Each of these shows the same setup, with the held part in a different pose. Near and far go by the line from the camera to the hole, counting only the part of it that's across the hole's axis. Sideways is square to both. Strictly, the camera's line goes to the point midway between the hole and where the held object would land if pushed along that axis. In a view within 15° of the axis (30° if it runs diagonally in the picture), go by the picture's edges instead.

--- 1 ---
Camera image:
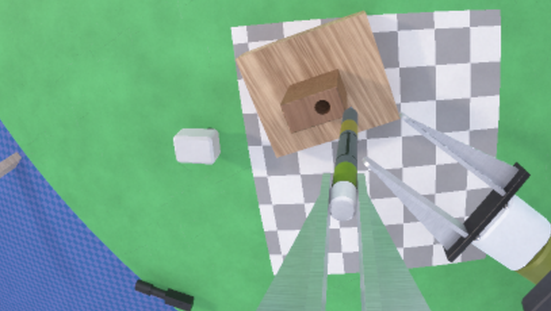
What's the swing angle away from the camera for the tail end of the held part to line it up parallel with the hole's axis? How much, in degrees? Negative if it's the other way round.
4

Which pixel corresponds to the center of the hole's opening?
(322, 107)

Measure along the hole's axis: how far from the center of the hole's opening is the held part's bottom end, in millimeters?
Unclear at this size: roughly 0 to 13 mm. A closer look would settle it.

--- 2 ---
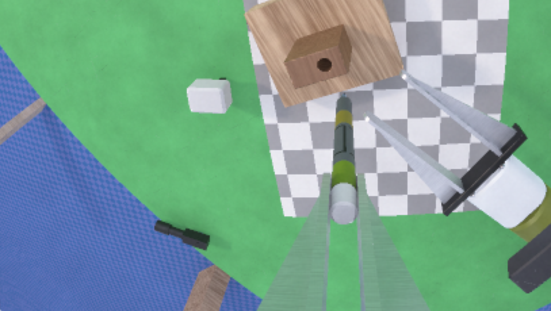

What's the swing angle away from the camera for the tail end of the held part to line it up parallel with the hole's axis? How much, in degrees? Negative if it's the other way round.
10

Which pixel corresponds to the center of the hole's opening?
(324, 65)

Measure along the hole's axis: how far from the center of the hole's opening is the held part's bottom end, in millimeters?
Unclear at this size: roughly 2 to 32 mm. A closer look would settle it.

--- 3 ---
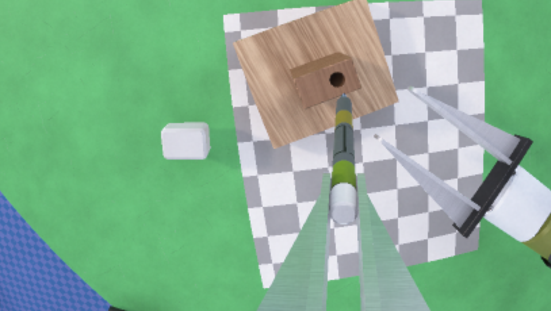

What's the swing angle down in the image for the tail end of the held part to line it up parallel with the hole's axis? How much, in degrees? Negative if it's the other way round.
-6

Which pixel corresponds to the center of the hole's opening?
(337, 79)

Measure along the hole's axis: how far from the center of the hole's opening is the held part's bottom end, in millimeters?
Unclear from nearly end-on: roughly 0 to 13 mm. A look from the side would settle it.

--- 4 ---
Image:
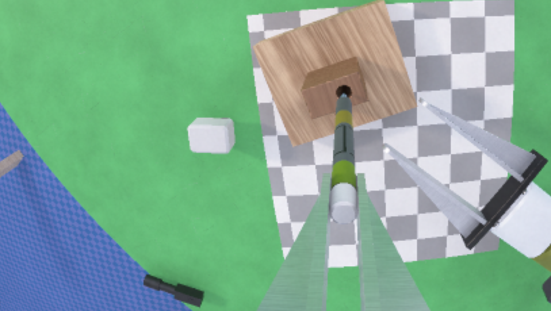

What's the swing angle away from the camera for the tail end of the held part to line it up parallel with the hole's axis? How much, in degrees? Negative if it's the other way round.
0

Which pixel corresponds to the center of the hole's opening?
(344, 92)

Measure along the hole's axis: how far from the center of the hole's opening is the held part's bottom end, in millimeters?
Unclear at this size: roughly 0 to 15 mm. A closer look would settle it.

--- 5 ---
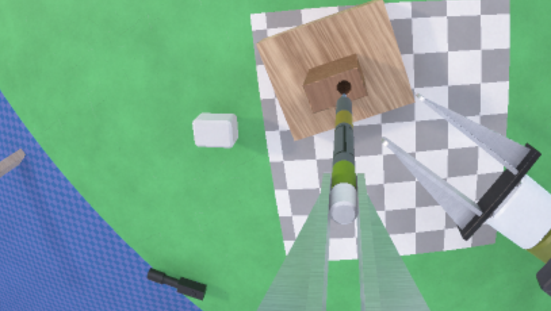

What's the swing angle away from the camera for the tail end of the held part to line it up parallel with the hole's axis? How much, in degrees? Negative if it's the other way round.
0

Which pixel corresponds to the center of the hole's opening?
(344, 87)

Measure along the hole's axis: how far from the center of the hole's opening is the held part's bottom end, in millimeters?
Unclear at this size: roughly 0 to 28 mm. A closer look would settle it.

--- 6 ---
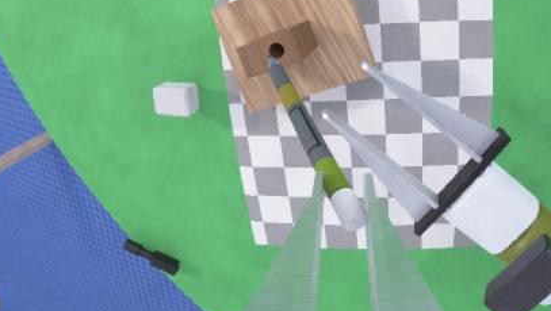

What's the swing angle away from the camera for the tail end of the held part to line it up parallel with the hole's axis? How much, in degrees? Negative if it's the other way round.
19

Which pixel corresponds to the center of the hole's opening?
(276, 50)

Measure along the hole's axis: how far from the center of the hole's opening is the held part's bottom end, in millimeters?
Unclear at this size: roughly 0 to 22 mm. A closer look would settle it.

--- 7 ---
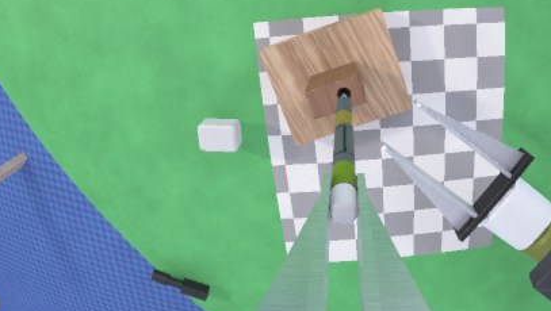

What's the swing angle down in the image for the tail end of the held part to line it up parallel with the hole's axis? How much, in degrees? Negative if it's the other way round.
-1

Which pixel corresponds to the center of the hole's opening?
(344, 94)

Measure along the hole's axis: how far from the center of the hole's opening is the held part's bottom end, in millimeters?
Unclear at this size: roughly 8 to 40 mm. A closer look would settle it.

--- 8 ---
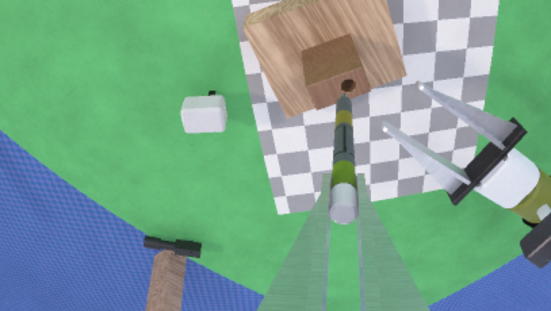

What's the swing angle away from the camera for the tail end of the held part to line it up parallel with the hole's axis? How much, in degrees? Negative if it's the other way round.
19

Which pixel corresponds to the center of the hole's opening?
(348, 85)

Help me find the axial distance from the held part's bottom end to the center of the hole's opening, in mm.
9 mm
